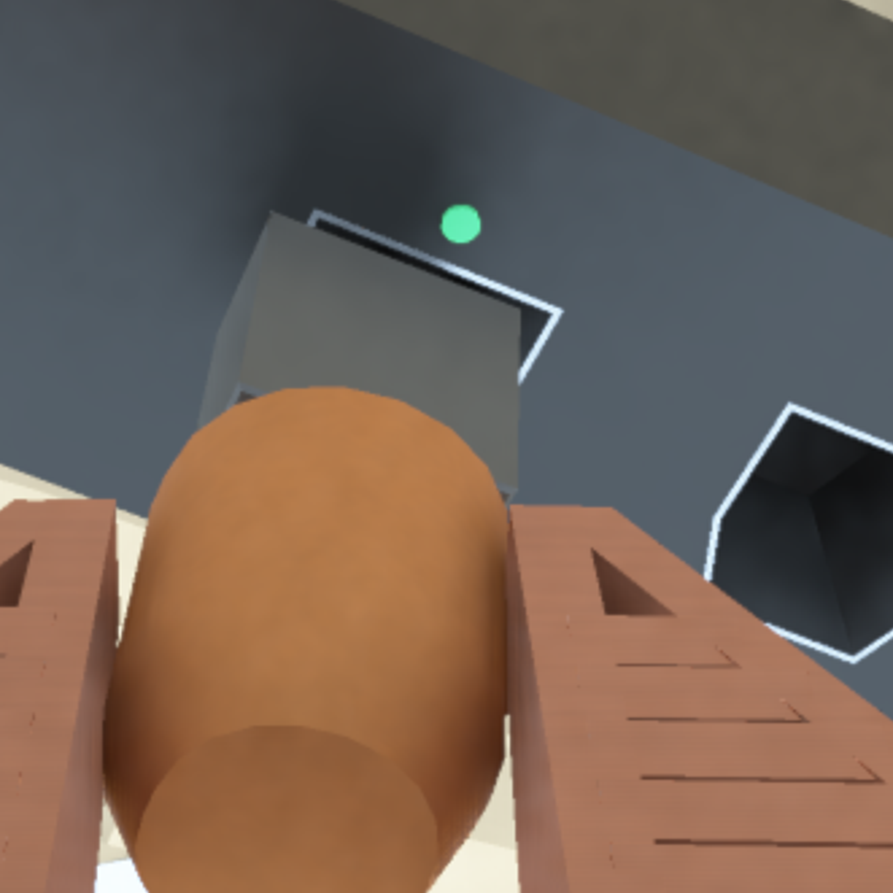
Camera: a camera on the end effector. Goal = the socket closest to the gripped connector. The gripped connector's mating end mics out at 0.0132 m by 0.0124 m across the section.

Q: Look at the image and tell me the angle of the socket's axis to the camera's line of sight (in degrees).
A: 31
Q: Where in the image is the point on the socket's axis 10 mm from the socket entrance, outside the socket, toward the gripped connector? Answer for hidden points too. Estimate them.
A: [387, 463]
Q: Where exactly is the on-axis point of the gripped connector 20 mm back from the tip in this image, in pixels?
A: [319, 588]
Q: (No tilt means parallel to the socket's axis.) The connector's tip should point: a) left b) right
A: a
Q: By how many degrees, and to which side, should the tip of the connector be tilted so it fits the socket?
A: 4° to the left
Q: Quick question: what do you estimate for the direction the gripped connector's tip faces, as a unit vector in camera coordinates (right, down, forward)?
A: [0.09, -0.54, 0.84]
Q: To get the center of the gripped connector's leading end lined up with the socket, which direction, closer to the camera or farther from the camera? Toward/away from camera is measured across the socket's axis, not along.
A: farther
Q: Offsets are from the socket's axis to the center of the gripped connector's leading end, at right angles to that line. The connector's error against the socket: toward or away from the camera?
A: Toward
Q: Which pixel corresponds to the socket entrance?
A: [383, 362]
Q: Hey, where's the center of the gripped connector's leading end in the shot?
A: [348, 358]
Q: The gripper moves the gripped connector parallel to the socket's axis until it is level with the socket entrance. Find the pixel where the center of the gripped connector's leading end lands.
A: [347, 284]
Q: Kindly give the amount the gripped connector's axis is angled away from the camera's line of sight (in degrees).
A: 30
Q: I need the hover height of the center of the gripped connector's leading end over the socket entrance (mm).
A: 7.7
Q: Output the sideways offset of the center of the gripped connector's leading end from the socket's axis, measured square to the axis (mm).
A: 5.2
